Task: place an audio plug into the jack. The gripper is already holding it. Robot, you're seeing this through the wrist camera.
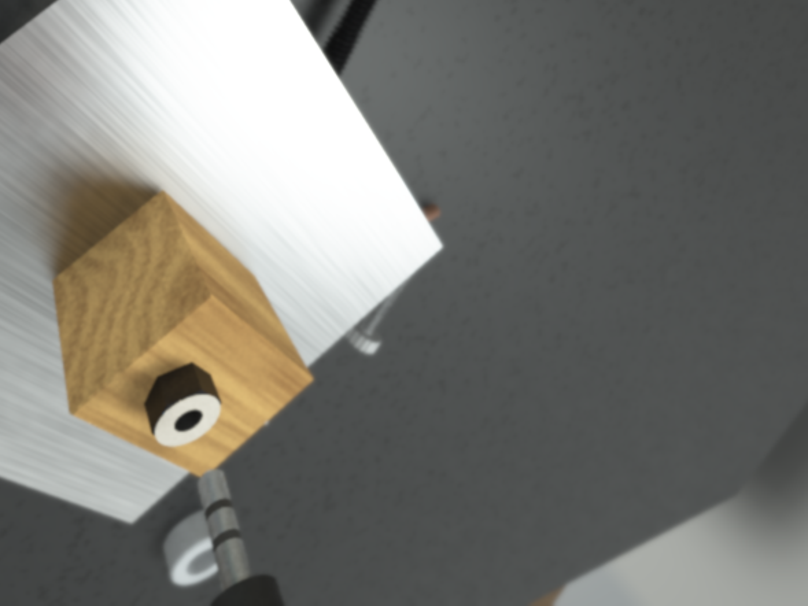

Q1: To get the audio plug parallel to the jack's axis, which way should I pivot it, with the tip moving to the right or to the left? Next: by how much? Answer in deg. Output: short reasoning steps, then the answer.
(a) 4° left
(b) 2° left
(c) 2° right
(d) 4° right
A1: Tip at [209, 475]
10 mm back along its center line: [231, 560]
If it were straight, that would be at [237, 559]
The difference has a component of 6.2 px to the left
At about 9.35 px/mm, that's 6.2 / 9.35 = 0.7 mm
Its tail end leans asin(0.7 / 10) = 4° that way, so its tip points to the right
So: a
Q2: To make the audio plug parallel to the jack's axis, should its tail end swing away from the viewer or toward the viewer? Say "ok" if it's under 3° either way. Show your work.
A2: Tip at [209, 475]
10 mm back along its center line: [231, 560]
If it were straight, that would be at [237, 559]
The difference has a component of 1.5 px toward the viewer
At about 4.19 px/mm, that's 1.5 / 4.19 = 0.4 mm
Its tail end leans asin(0.4 / 10) = 2° that way, so its tip points away from the viewer
So: ok
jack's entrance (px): [188, 420]
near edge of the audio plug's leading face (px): [208, 470]
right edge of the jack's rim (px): [202, 413]
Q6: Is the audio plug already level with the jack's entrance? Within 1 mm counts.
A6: no
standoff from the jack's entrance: 7.9 mm
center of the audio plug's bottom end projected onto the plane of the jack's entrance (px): [192, 421]
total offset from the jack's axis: 0.7 mm
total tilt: 4°
